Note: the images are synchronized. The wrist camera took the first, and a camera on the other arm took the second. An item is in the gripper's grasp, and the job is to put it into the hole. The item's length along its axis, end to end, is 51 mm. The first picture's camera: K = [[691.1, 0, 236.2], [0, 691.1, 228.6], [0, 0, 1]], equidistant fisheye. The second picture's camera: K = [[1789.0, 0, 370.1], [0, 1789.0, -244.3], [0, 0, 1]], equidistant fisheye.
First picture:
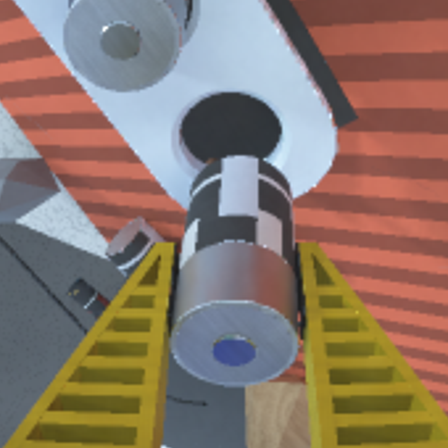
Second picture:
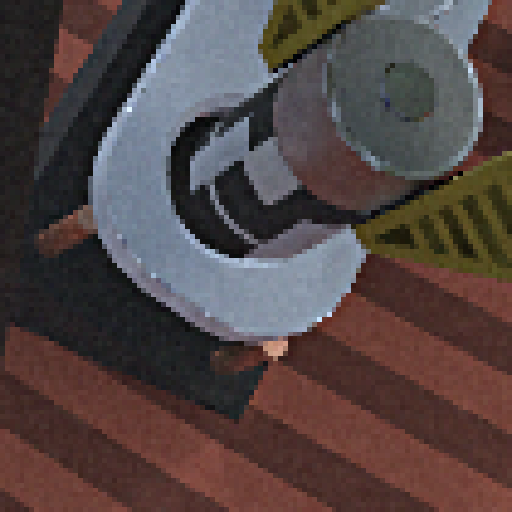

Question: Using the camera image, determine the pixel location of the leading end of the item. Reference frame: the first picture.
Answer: (241, 198)

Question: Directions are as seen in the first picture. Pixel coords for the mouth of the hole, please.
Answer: (231, 142)

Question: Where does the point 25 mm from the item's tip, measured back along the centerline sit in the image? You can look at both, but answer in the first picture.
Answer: (238, 263)

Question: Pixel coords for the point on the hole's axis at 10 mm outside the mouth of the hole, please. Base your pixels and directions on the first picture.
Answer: (230, 162)

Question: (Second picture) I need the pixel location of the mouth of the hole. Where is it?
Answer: (245, 179)

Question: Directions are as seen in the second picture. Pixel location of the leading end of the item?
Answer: (261, 186)

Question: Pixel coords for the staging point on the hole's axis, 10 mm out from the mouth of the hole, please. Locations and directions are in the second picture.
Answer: (270, 165)

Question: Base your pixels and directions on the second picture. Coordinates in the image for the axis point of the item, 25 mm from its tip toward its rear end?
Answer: (328, 143)

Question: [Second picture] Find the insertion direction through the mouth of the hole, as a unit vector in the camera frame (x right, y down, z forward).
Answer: [-0.48, 0.44, 0.76]

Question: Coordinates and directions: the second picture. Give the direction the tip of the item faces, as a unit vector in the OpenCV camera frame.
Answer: [-0.47, 0.46, 0.75]

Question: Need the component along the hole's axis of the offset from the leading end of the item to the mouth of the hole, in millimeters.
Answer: 15.9 mm

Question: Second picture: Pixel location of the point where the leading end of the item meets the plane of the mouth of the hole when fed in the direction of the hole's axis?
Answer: (221, 208)

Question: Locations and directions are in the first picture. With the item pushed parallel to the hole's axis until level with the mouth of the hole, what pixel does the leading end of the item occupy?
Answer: (240, 163)

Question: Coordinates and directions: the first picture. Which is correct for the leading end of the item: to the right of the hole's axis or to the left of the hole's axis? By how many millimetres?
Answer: Right, 2.6 mm

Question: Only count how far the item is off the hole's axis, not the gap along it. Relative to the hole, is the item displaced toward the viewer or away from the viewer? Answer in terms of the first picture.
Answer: Away from the viewer

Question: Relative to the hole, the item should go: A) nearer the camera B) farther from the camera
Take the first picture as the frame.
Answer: A

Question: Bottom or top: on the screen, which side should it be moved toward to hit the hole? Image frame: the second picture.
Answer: top

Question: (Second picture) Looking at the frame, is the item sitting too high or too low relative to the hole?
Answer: Too low
